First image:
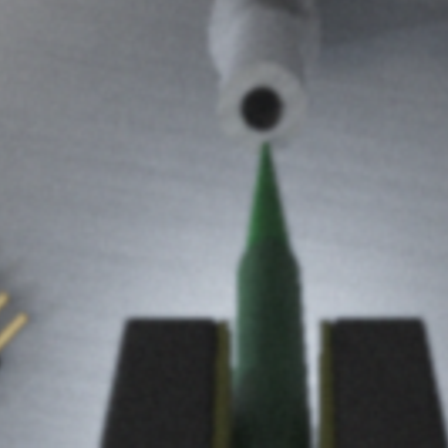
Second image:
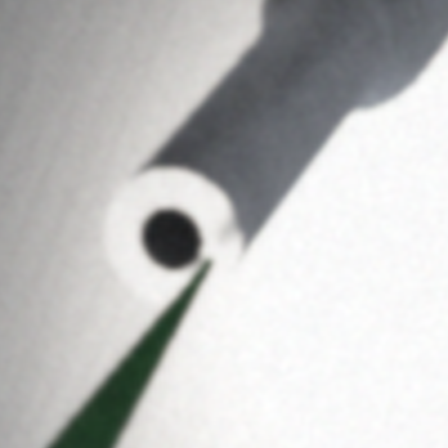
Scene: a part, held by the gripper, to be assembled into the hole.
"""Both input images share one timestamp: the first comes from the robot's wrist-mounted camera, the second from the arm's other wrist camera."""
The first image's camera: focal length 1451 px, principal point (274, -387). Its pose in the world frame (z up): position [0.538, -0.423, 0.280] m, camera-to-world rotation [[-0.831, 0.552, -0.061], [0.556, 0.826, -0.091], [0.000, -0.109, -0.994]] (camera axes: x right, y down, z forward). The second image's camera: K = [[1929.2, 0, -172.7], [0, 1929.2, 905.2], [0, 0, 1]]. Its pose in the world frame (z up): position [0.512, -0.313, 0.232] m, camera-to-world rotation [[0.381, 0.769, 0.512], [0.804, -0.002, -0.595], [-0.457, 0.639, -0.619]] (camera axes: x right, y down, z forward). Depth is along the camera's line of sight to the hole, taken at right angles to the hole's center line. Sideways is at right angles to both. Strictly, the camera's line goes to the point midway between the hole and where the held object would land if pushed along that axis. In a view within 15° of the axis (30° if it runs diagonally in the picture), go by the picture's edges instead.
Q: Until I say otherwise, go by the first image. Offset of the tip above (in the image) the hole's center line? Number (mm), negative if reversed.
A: -4.1
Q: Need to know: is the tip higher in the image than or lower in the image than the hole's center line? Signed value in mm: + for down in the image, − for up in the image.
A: +4.1
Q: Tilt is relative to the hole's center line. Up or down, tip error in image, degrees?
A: Up 2°
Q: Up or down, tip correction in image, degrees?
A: Down 2°
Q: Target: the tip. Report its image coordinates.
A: (265, 145)
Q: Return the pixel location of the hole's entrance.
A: (262, 109)
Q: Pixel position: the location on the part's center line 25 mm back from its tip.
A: (267, 209)
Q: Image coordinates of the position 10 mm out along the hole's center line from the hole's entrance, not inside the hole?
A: (261, 127)
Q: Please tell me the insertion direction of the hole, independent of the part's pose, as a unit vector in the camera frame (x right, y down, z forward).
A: [0.00, 0.11, 0.99]
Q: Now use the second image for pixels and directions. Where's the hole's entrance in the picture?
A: (171, 239)
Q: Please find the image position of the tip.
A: (210, 261)
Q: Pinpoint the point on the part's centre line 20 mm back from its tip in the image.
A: (133, 374)
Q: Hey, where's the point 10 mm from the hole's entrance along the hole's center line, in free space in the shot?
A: (129, 291)
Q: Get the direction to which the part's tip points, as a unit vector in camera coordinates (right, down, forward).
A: [0.42, -0.65, 0.64]
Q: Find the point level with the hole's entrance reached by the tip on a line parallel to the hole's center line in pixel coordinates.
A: (217, 251)
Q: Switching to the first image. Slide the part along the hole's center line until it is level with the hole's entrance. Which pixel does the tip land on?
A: (265, 141)
